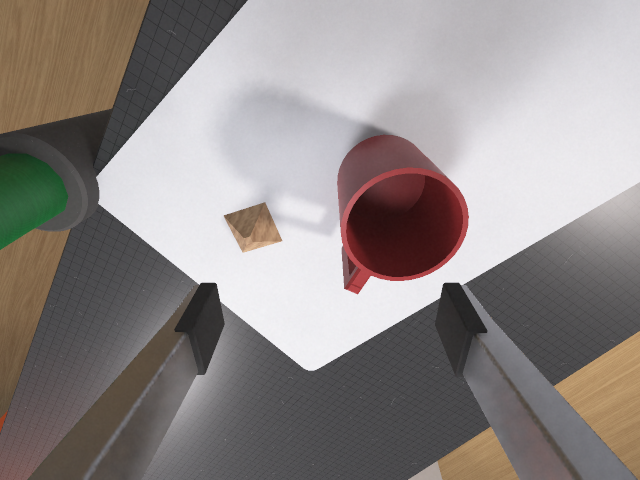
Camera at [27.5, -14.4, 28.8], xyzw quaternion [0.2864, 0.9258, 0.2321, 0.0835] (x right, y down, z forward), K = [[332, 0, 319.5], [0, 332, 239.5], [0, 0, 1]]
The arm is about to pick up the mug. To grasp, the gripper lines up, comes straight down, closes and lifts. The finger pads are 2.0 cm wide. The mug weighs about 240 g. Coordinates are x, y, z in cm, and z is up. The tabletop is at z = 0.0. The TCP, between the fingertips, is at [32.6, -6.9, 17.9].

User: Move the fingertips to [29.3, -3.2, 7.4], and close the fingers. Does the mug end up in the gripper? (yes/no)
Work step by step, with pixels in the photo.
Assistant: Open fingertips: [331, 222] and [460, 222]
Their height above the table: 7.4 cm
Way in: clear.
The fingers overlap it by 2.2 cm from their tips.
Width at the pads: 8.0 cm
Once gripped, the pads press on it head-on.
Weight: about 240 g
Center of mass: [385, 204], 0.2 cm horizontally from the middle of where it's gripped
The pads can hold that.
Answer: yes

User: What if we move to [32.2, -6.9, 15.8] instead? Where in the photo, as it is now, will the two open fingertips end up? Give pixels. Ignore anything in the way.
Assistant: [238, 272] and [432, 272]

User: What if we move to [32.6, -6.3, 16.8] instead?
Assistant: [236, 297] and [437, 297]

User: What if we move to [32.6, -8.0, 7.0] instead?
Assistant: [254, 192] and [385, 191]

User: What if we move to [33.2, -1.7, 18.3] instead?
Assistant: [283, 386] and [476, 388]
